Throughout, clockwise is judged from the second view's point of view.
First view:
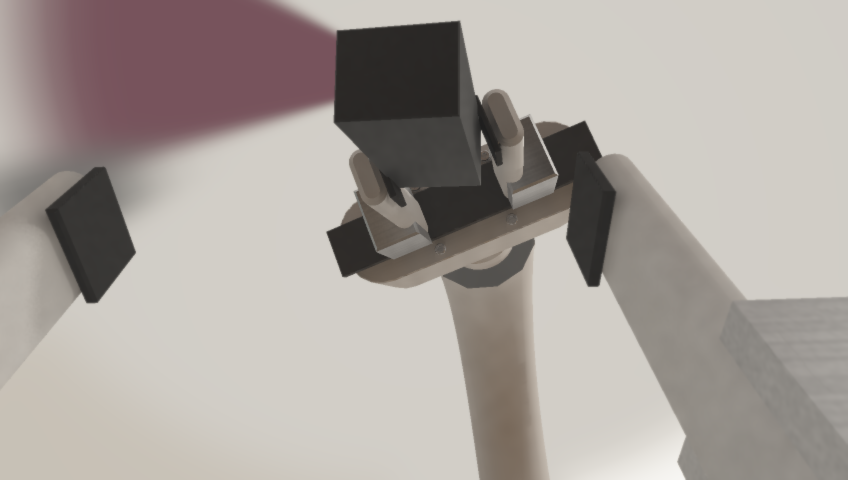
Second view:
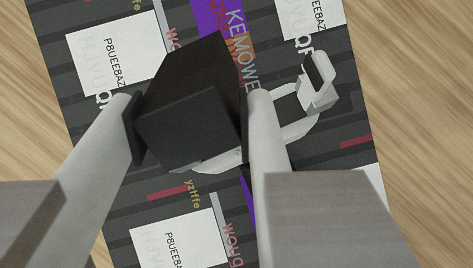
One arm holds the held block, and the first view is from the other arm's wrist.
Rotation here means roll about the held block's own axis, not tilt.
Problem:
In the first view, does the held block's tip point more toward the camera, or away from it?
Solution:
Toward
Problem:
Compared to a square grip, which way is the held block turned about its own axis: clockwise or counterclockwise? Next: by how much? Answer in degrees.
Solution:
Counterclockwise, 22°
